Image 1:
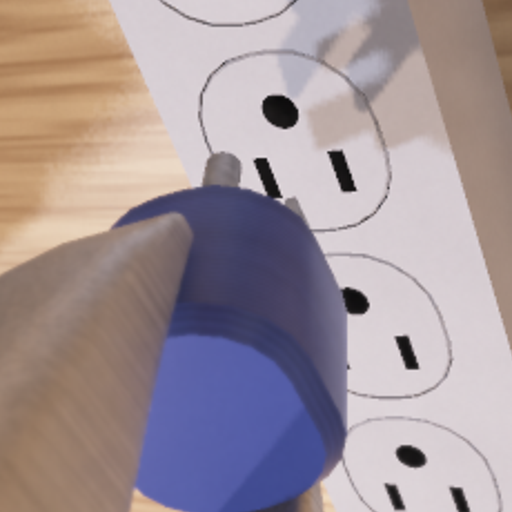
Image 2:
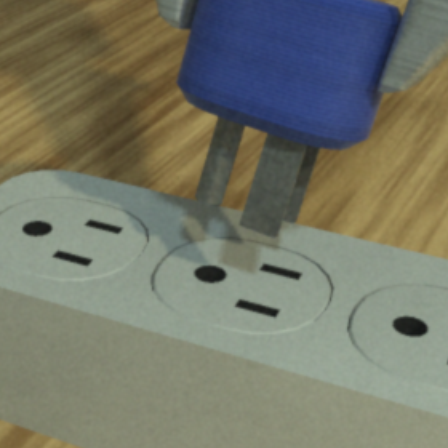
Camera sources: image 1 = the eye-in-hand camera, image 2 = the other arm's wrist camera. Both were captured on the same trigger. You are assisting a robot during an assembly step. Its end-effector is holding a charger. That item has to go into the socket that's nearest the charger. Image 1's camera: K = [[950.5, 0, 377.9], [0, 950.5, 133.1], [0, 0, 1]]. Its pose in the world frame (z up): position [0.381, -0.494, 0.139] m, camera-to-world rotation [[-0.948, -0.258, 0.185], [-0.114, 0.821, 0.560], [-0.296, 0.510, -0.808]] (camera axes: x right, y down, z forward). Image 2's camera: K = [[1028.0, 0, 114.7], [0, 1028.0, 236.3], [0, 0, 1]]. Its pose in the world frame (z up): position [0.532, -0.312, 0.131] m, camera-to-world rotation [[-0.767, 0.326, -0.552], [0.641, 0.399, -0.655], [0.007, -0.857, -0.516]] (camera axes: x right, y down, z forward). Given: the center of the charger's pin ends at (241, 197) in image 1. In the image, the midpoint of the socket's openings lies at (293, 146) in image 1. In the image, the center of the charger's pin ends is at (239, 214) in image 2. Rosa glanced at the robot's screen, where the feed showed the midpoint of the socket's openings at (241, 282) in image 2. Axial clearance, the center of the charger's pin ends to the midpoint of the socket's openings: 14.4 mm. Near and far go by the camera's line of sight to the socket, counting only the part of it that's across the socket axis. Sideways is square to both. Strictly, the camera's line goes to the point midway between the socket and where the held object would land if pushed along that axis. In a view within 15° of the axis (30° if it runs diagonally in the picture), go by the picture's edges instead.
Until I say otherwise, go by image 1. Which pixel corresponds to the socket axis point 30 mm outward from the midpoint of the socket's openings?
(202, 274)

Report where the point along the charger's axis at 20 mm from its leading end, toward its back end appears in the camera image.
(225, 301)

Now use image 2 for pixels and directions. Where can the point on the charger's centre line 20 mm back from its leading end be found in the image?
(275, 99)

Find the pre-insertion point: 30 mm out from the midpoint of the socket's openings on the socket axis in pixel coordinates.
(254, 126)

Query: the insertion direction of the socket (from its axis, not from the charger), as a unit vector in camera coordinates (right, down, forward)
[-0.01, 0.86, 0.52]

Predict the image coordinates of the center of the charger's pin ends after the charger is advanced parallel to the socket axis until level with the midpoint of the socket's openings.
(233, 285)

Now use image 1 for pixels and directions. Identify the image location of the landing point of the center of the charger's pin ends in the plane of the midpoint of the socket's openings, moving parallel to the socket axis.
(281, 142)

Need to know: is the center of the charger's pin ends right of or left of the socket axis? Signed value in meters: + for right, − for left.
-0.0017

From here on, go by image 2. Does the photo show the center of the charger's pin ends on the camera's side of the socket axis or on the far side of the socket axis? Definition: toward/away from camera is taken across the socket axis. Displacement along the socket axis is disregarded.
Camera's side

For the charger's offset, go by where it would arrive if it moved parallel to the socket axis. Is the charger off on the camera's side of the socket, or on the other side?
the camera's side

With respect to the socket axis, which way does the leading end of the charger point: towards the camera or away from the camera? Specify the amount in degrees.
14.5° towards

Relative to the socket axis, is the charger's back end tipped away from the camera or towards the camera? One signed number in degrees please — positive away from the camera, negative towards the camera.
14.5

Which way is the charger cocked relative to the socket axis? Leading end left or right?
Left

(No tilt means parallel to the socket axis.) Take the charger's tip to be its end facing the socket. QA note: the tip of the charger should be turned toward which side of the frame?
Right
